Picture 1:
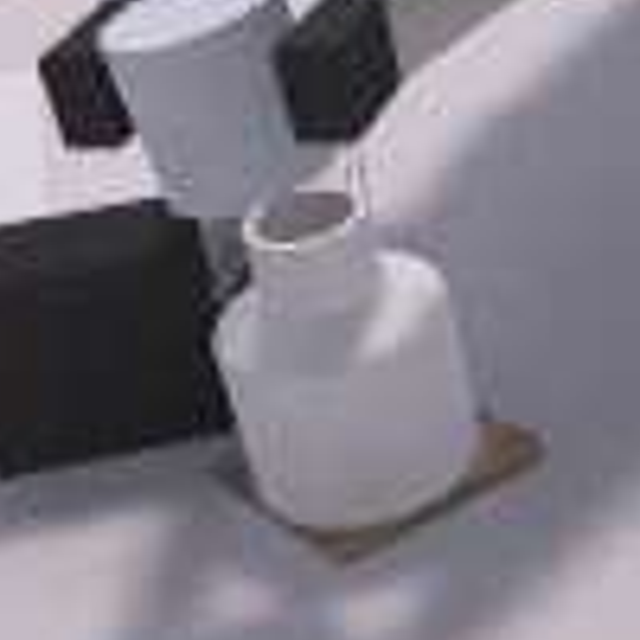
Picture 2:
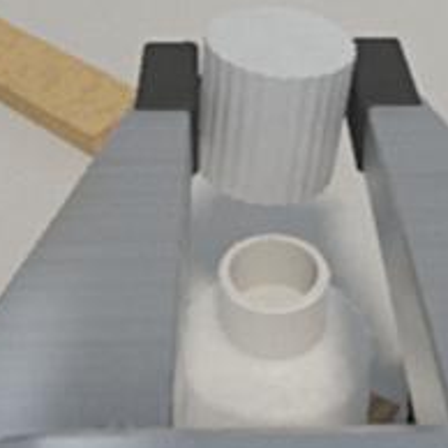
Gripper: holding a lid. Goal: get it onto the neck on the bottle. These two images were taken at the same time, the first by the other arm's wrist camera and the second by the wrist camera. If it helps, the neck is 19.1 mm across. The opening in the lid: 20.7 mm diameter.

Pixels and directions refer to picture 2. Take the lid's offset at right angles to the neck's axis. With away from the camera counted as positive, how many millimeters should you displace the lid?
-12.2 mm
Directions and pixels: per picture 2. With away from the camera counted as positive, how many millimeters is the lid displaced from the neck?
12.2 mm
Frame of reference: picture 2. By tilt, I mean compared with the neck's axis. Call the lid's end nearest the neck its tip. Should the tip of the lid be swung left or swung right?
It should be swung right.
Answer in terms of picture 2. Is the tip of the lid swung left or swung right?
It's swung left.
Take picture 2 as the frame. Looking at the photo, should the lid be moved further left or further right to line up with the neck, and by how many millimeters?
Further right, 1.8 mm
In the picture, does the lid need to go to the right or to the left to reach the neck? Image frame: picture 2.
It needs to go to the right.
